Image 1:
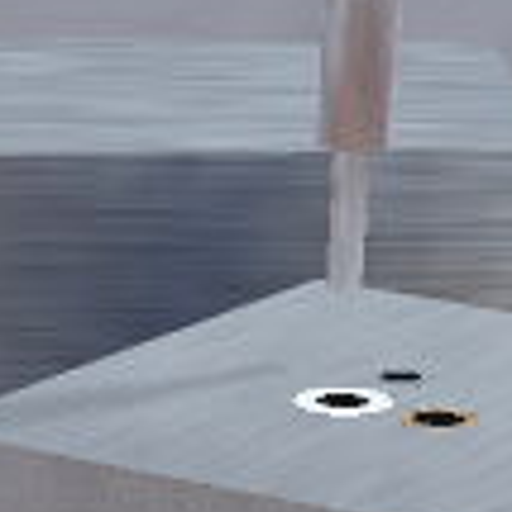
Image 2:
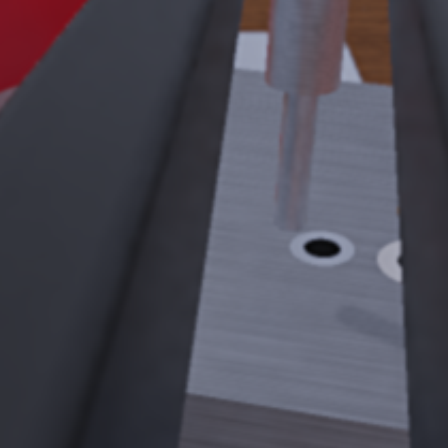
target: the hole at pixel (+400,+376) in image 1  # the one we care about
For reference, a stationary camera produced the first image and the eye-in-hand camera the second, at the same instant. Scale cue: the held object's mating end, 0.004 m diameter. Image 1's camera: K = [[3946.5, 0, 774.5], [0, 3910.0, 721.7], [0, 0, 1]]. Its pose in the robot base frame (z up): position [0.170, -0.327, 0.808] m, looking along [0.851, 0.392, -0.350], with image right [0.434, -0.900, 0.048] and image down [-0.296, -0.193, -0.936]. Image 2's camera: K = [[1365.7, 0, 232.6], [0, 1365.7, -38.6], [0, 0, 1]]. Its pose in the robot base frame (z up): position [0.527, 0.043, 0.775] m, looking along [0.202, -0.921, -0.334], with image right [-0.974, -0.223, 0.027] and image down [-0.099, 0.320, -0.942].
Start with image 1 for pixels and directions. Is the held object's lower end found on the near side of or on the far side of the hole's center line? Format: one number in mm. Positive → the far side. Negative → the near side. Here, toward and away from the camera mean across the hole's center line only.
+7.2

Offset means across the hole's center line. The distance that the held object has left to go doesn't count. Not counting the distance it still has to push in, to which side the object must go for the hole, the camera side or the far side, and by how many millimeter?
To the camera side, 7.2 mm.

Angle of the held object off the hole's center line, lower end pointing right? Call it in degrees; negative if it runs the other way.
-2.7

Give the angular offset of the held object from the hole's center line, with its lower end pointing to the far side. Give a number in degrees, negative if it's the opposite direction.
+3.6
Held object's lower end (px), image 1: (343, 292)
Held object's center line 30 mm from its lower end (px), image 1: (358, 39)
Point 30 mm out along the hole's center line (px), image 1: (404, 119)
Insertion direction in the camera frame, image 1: [-0.05, 0.94, 0.35]
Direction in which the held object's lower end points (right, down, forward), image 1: [-0.10, 0.91, 0.40]
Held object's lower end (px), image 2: (289, 226)
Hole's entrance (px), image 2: (322, 248)
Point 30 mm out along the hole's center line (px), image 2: (334, 24)
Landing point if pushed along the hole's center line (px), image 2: (286, 285)
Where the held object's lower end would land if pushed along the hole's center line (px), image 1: (343, 359)
